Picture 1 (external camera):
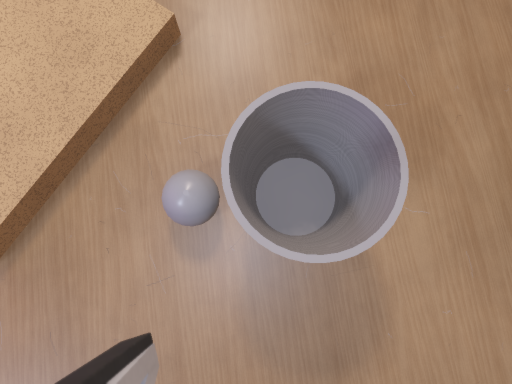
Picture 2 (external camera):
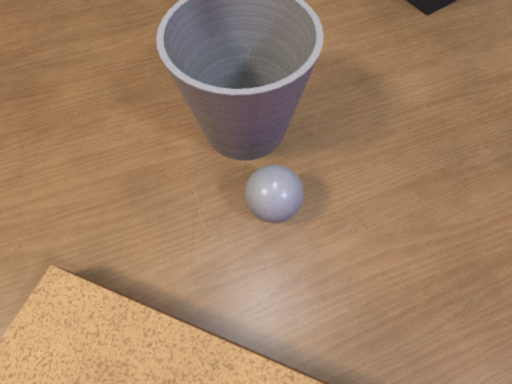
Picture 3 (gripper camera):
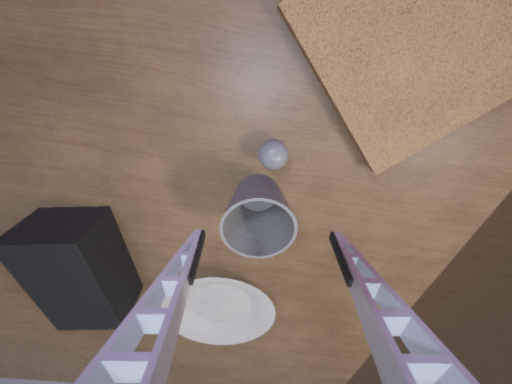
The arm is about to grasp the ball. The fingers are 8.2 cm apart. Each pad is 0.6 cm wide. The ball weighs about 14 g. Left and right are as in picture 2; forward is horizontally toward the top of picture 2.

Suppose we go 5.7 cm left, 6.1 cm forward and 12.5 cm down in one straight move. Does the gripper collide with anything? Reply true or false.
true
